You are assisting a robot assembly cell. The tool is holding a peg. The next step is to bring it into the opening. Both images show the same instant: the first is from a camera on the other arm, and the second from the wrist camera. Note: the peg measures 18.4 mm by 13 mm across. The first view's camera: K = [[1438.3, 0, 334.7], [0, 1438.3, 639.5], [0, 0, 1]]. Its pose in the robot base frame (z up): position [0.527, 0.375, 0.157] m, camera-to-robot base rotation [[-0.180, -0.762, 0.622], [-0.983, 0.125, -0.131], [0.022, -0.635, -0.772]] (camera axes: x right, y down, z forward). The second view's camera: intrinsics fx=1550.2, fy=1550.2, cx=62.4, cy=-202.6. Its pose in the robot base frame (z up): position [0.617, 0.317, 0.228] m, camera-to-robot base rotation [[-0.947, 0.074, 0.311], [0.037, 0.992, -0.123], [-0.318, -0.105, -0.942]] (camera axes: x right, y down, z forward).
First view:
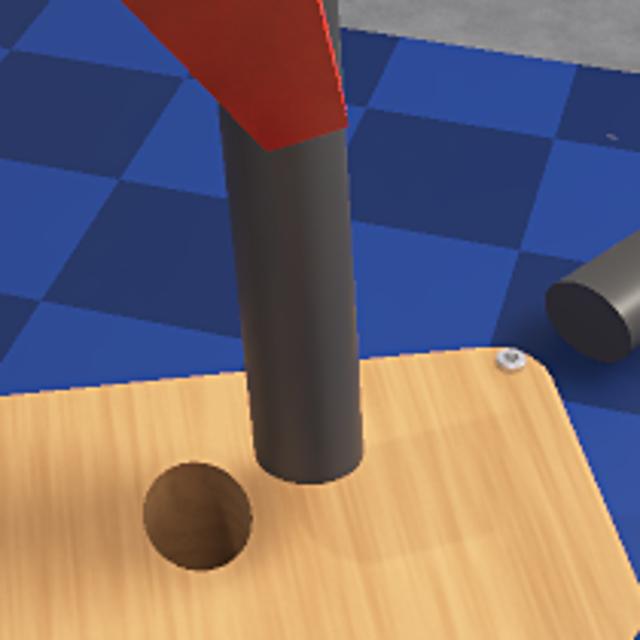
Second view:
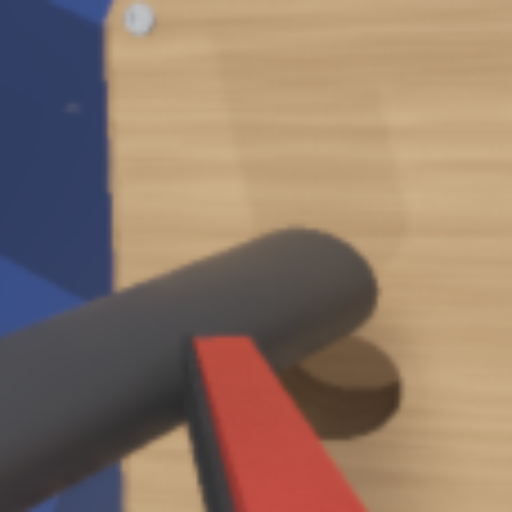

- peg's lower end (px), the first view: [308, 448]
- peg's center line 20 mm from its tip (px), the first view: [295, 286]
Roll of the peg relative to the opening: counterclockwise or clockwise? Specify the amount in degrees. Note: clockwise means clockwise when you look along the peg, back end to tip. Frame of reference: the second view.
0 deg
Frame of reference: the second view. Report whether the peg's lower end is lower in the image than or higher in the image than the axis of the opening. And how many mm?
13.7 mm higher
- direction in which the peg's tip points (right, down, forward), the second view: [0.58, 0.05, 0.82]
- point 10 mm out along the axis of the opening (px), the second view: [312, 405]
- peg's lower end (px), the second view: [306, 283]
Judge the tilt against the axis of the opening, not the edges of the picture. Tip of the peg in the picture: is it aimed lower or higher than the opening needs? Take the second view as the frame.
higher
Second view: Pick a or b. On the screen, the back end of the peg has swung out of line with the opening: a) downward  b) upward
a
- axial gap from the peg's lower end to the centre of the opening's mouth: 8.8 mm
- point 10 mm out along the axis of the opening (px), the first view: [193, 454]
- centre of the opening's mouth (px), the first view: [197, 514]
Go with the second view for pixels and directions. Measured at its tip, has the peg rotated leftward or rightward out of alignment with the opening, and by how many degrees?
Rightward, 17°
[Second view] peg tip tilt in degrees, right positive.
17
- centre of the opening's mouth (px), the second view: [325, 384]
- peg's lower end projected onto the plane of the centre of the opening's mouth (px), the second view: [318, 269]
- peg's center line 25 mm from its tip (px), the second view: [200, 332]
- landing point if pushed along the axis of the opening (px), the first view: [308, 501]
